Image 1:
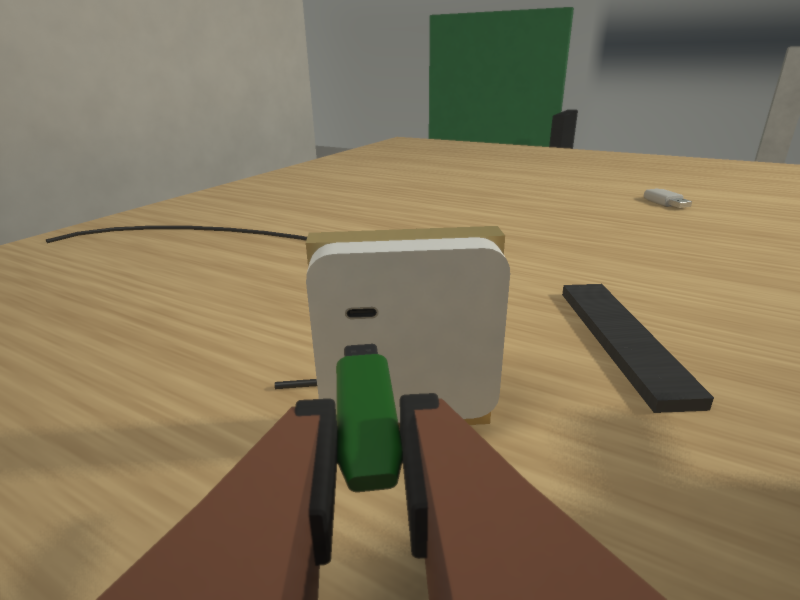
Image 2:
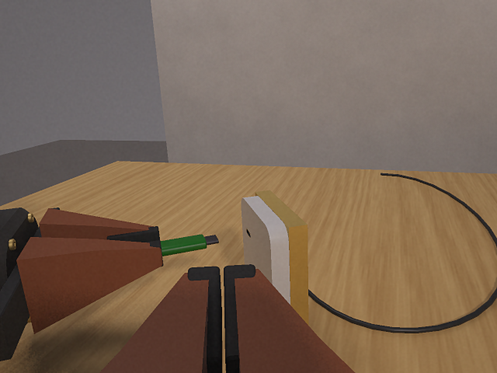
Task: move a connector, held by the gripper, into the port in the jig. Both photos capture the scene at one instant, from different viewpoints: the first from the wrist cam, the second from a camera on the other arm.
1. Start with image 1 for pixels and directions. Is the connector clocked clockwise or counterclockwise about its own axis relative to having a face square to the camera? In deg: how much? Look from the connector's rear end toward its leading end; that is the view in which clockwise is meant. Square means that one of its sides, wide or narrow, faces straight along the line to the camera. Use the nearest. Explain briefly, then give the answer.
Across its leading end, its midline runs from [344, 349] to [376, 347]
Square to the camera, that would run from [344, 349] to [376, 346]
So it's rolled about 2° clockwise
Answer: 2° clockwise
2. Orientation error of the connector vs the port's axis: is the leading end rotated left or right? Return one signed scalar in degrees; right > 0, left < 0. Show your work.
Leading end at [360, 348]
30 mm back along its center line: [367, 427]
If it were straight, that would be at [359, 428]
The difference has a component of 8.0 px right
At about 5.06 px/mm, that's 8.0 / 5.06 = 1.6 mm
Its rear end leans asin(1.6 / 30) = 3° that way, so its leading end points left
Answer: -3
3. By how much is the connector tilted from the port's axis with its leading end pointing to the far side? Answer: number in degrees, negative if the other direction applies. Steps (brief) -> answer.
If it were straight, the connector would be seen about 32° from end-on
It's seen about 32° from end-on
Its rear end leans 32 - 32 = 0°
Answer: 0
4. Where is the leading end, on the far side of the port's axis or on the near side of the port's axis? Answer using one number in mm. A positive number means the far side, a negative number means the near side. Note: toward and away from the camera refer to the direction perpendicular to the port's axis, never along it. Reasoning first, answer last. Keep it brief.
Image 1: leading end at [360, 348], port at [361, 312]
Image 2: leading end at [217, 238], port at [248, 233]
Let g be the gap along the axis, d the offset away from image 1's camera, and s the offset to the right in image 1
s ≈ -0.2 mm
In image 1 it looks 8.9 mm out along the axis: 0.46 g + 0.89 d = 8.9
In image 2 it looks 17.4 mm out along the axis: 0.98 g + 0.1 d - 0.19 s = 17.4
Solving: g = 17.6 mm, d = 0.9 mm
Answer: 0.9
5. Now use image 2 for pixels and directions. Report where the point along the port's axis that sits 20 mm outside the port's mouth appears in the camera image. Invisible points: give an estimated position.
[212, 238]
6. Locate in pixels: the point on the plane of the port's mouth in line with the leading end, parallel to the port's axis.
[248, 234]
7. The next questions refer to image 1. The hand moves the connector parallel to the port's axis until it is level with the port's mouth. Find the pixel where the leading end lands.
[360, 315]
